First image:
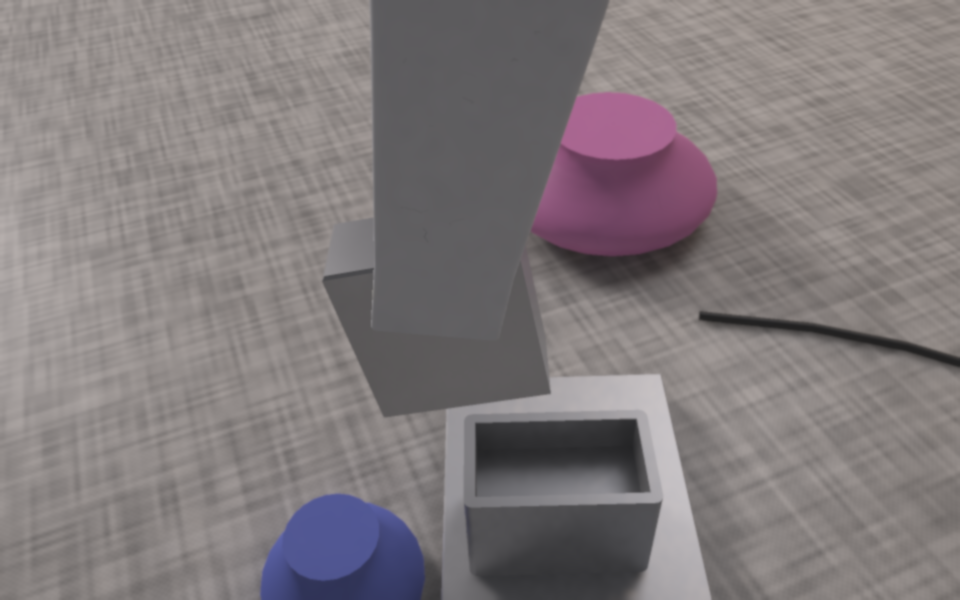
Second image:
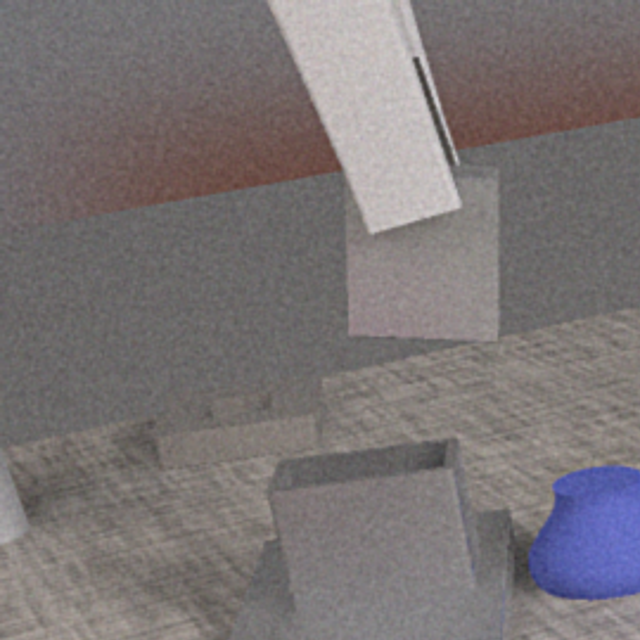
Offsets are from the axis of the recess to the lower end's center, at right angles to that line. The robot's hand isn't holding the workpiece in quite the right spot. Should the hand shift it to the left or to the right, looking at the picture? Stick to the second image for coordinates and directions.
It should shift it to the left.

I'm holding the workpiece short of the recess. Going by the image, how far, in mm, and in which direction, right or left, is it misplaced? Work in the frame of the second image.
21 mm, right

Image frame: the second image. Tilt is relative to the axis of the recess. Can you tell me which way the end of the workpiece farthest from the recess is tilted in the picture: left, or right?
Right

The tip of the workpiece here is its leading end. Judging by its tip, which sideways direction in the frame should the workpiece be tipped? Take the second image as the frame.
Right

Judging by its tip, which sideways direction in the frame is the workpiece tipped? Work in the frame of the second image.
Left
